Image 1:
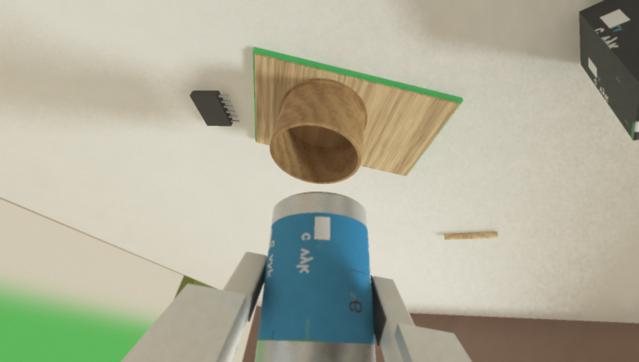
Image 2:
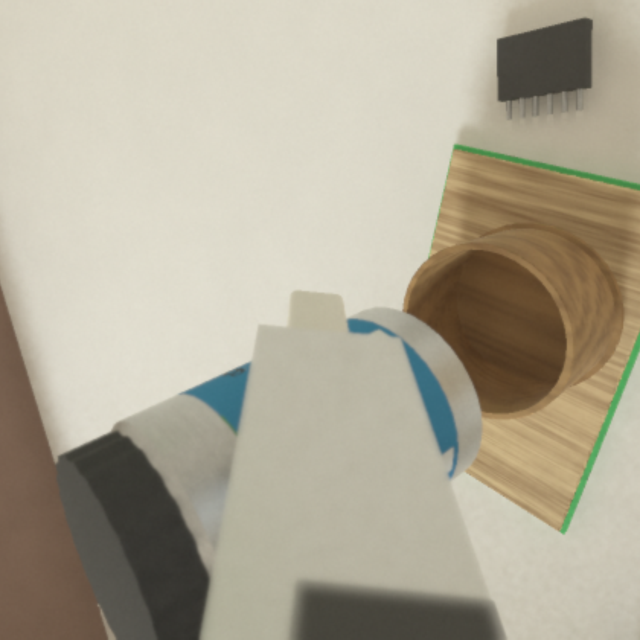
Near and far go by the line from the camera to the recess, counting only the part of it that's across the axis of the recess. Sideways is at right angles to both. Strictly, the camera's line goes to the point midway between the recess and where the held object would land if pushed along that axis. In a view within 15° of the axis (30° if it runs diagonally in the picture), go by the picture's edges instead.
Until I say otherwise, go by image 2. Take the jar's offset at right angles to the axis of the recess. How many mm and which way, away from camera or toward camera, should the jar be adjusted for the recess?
8 mm toward the camera.
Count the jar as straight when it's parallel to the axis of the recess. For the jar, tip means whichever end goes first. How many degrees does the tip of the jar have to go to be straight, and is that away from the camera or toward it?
8°, away from the camera
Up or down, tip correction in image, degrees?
Down 2°
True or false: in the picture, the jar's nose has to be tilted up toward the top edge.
False
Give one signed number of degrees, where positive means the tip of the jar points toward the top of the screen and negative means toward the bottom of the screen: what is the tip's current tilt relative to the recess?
2
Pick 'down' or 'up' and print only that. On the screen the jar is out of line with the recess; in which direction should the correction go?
up
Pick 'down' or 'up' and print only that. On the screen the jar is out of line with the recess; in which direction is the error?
down
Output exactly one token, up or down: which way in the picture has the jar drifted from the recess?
down
